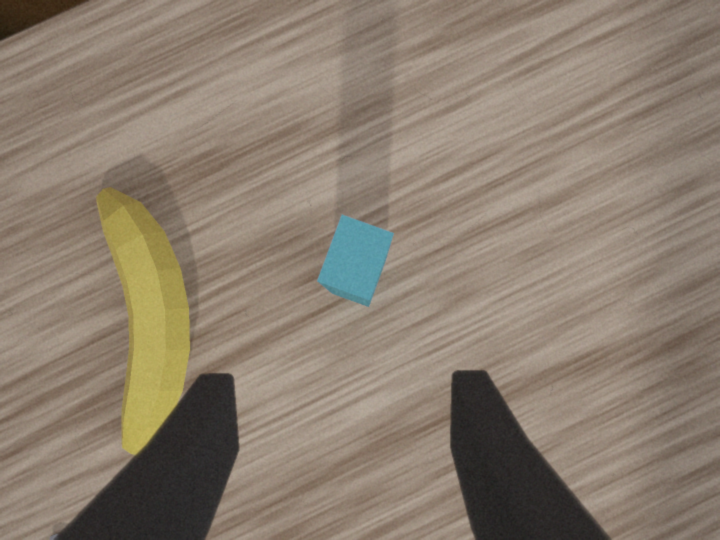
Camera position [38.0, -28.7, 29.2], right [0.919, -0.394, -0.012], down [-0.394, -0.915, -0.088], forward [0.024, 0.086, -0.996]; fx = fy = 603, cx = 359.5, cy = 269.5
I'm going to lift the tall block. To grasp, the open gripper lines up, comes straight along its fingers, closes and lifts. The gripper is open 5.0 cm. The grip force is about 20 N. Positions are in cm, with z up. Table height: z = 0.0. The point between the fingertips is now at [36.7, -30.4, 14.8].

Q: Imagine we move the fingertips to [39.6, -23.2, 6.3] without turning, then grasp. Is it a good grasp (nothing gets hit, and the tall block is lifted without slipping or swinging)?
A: No.

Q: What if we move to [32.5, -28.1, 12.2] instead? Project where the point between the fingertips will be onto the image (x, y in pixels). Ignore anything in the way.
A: [176, 380]

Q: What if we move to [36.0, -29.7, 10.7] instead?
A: [319, 377]

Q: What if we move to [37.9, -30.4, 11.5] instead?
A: [387, 379]

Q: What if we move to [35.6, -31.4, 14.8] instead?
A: [317, 469]
